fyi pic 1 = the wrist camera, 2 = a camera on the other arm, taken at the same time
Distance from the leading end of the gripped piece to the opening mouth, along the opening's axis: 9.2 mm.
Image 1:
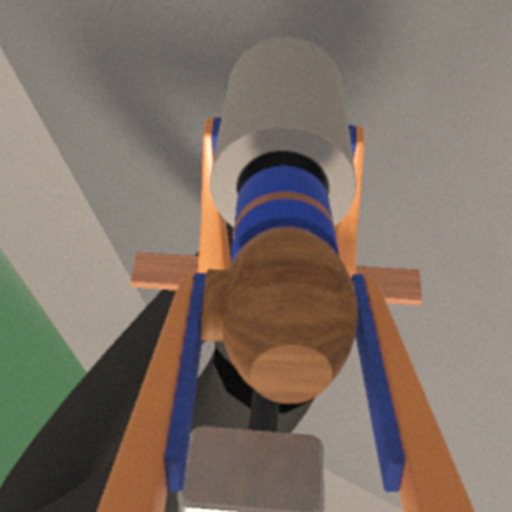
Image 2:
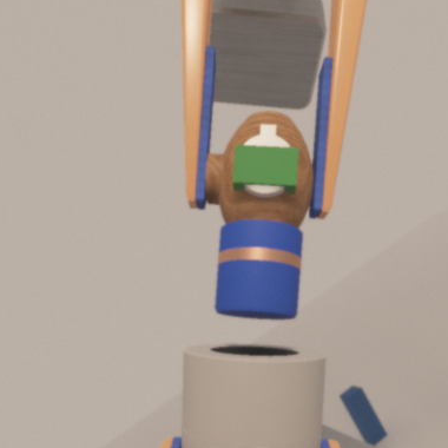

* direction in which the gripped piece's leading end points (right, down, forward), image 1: [-0.01, -0.47, 0.88]
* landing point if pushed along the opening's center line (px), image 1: [283, 182]
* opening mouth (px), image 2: [254, 350]
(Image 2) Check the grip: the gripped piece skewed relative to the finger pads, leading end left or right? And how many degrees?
0 deg
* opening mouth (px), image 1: [282, 189]
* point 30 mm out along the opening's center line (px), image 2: [259, 234]
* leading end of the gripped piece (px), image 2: [255, 315]
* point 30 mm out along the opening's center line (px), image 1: [280, 275]
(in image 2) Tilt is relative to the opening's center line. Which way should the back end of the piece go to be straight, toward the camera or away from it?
Toward the camera, by 7°.
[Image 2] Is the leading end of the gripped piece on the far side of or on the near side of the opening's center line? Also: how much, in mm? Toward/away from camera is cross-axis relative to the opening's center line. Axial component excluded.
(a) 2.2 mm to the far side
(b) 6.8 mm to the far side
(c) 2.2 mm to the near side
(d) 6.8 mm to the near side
a
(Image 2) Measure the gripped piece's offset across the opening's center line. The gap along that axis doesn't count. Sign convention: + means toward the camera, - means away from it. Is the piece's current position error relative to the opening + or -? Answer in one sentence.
The error is -.
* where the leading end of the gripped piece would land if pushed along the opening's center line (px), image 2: [254, 349]
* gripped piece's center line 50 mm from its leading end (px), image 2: [269, 129]
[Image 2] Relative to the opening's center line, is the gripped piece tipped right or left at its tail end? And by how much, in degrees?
right, 2 deg
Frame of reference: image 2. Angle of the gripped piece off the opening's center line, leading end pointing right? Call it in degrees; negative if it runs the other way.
-2
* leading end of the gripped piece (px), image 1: [282, 205]
